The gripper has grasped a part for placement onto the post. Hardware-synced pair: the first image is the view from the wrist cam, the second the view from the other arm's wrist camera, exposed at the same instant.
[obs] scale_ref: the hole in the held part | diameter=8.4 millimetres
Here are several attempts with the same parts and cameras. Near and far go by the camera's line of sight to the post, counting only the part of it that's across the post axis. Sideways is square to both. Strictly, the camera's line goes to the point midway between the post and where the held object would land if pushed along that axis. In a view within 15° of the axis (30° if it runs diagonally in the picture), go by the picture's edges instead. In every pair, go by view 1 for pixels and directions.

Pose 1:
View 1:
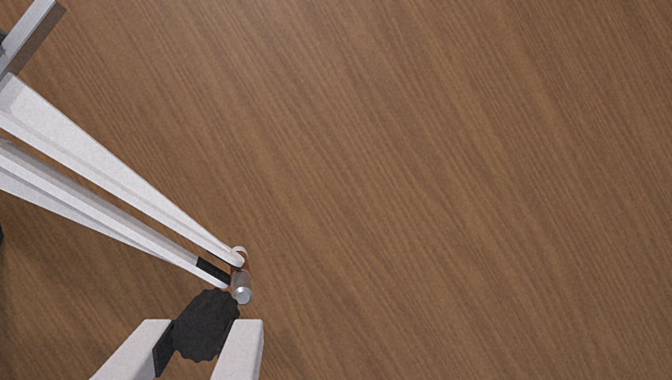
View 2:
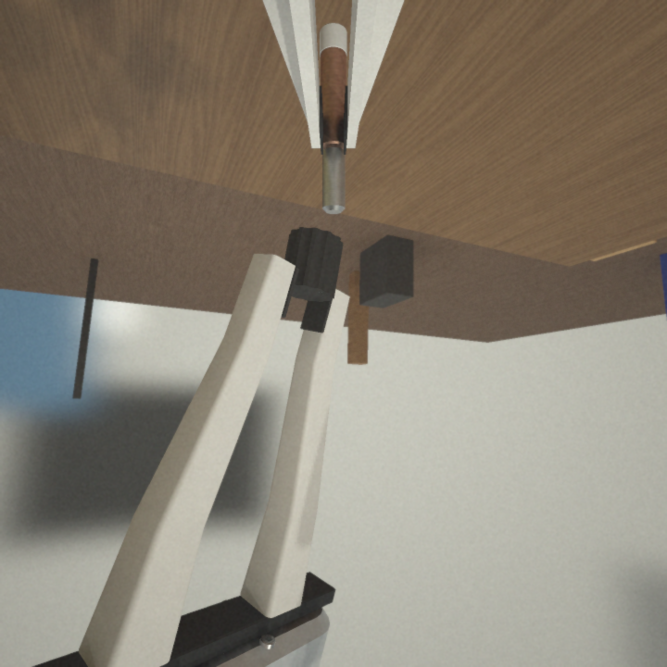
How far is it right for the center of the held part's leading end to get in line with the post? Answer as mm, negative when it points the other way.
10.4

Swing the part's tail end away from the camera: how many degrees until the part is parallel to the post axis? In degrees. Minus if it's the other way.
-1

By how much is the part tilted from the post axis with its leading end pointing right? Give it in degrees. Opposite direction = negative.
15

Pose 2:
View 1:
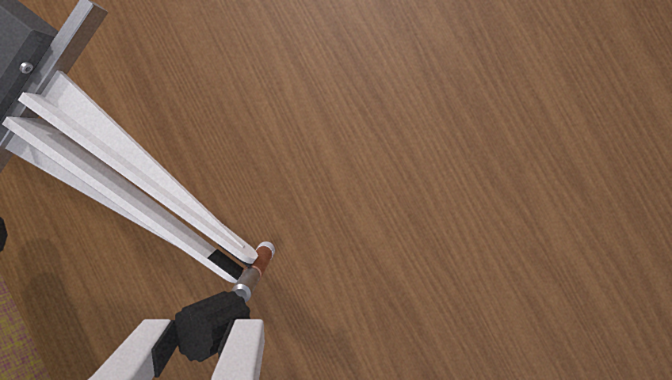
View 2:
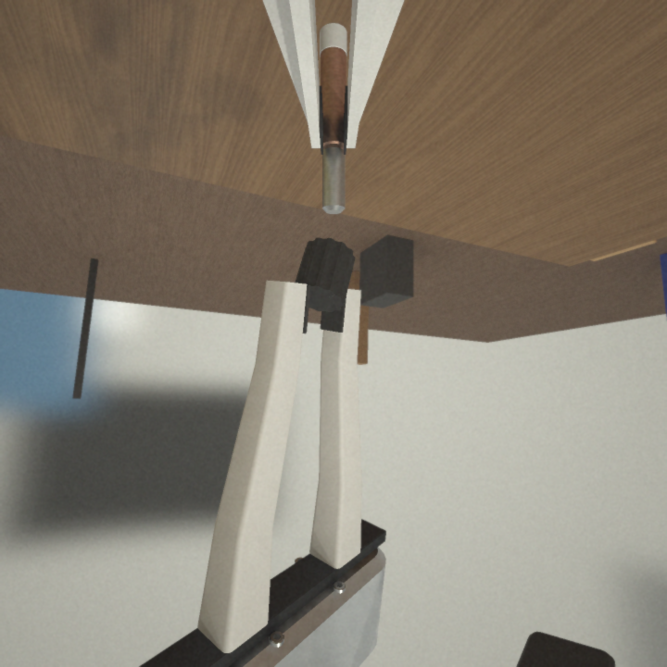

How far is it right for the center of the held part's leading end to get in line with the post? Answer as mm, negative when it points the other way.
-1.0

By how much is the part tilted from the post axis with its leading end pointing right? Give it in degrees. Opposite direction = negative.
25
